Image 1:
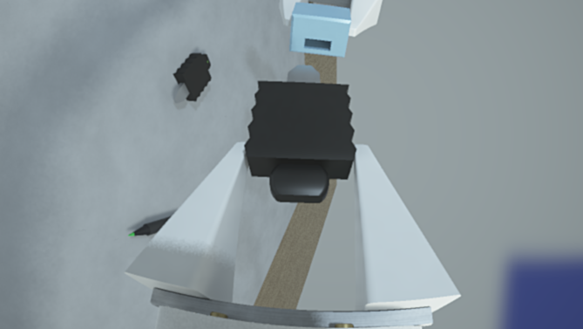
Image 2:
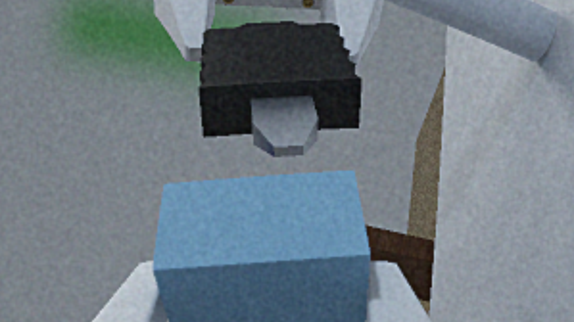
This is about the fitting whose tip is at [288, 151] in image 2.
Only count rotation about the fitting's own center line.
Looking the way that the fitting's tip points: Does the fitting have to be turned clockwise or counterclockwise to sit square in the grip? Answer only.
Counterclockwise
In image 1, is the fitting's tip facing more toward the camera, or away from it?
Away
